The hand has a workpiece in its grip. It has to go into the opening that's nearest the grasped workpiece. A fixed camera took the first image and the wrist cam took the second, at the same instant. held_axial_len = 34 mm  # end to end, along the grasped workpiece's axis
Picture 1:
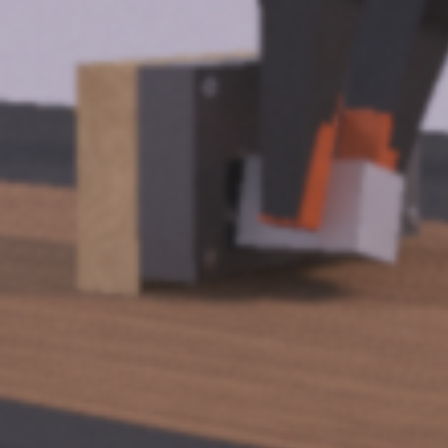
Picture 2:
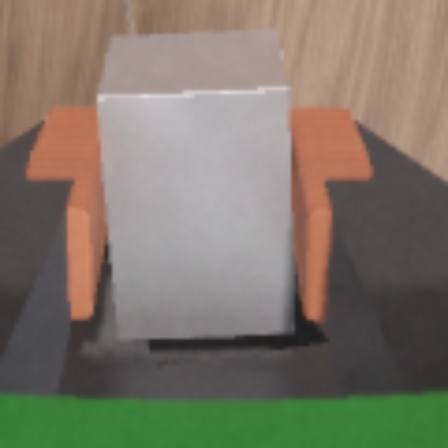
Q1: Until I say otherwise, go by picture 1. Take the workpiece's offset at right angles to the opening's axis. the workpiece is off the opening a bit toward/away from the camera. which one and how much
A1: away, 2 mm
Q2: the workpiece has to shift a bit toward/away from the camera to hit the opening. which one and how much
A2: toward, 2 mm
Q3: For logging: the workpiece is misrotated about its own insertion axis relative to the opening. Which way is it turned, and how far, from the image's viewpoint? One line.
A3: clockwise 15 degrees
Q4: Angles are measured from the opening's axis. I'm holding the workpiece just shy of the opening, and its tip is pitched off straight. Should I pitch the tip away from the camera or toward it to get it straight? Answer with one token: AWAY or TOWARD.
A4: AWAY
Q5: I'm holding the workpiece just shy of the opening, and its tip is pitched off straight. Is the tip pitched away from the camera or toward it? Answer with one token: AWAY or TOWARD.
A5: TOWARD
